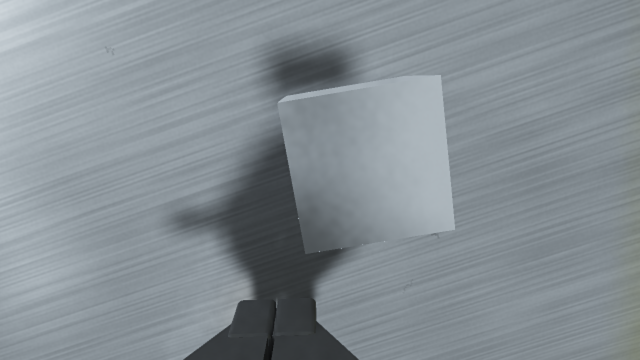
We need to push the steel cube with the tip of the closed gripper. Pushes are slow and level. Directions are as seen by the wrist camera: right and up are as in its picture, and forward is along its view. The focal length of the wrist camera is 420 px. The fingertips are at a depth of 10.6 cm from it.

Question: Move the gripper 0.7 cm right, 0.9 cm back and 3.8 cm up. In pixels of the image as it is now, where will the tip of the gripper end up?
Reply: (305, 171)

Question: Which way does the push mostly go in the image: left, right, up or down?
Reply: up

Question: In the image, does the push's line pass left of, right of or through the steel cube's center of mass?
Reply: Left of it

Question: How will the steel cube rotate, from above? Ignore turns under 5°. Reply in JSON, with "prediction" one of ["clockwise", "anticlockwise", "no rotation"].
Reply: {"prediction": "clockwise"}
